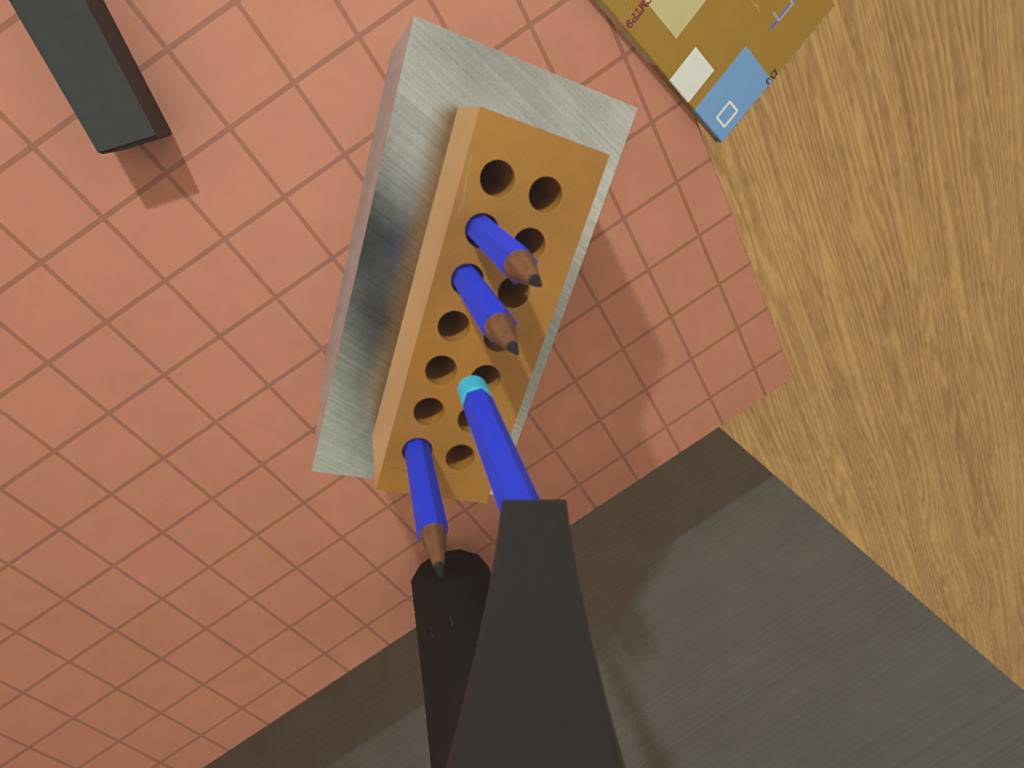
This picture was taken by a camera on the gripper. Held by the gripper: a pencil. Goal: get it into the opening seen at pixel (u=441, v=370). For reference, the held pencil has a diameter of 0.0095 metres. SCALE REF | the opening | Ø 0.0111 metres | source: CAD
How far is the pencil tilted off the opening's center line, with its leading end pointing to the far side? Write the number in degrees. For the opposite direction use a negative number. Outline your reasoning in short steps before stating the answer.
If it were straight, the pencil would be seen about 27° from end-on
It's seen about 26° from end-on
Its rear end leans 27 - 26 = 1° to the near side, so its leading end points to the far side
=> +1
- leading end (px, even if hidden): [471, 387]
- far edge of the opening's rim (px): [446, 383]
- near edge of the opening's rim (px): [435, 356]
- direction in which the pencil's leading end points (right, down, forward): [-0.23, -0.40, 0.89]
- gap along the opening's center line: 18.6 mm
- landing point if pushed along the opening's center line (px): [462, 365]
